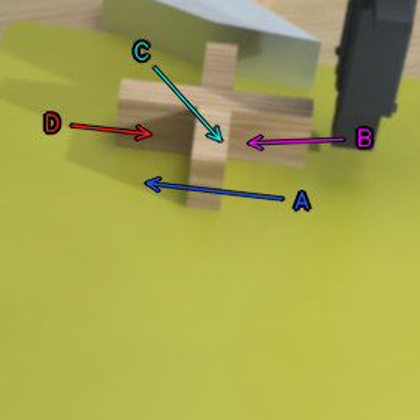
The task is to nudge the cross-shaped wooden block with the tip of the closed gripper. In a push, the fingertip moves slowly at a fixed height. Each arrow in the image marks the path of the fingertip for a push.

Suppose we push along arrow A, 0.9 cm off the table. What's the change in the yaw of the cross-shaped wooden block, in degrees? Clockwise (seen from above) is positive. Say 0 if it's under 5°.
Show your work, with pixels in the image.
The push goes from (282, 198) to (147, 183).
In the image, it goes mostly left.
The center of mass is at (213, 123). Projected to the push's height, it's at (212, 133).
The push's line passes below the center of mass.
Pushing left, below the center of mass, turns it clockwise.
Answer: 44
